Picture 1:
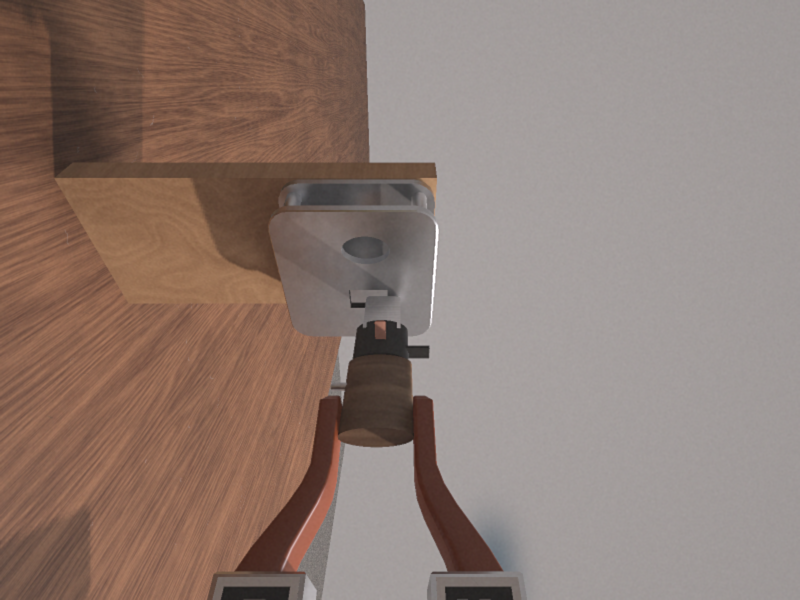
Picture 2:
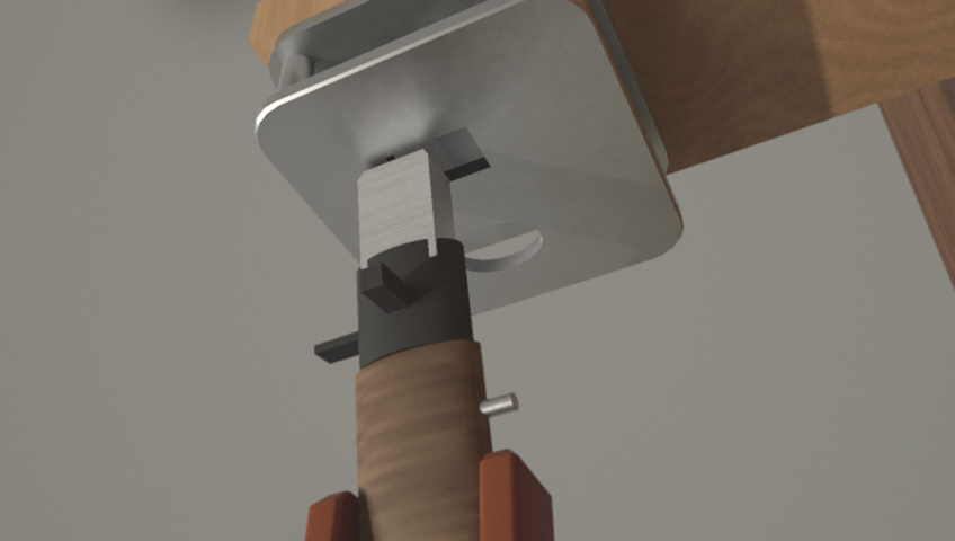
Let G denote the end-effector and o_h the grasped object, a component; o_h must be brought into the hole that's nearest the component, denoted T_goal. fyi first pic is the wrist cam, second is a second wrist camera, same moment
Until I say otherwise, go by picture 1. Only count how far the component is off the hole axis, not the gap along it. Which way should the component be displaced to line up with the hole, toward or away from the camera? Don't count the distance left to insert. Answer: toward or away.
toward

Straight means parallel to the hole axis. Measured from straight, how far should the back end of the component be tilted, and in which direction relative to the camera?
10°, away from the camera

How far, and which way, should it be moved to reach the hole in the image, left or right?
5 mm left

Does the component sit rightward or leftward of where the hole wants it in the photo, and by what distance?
Rightward, 5 mm
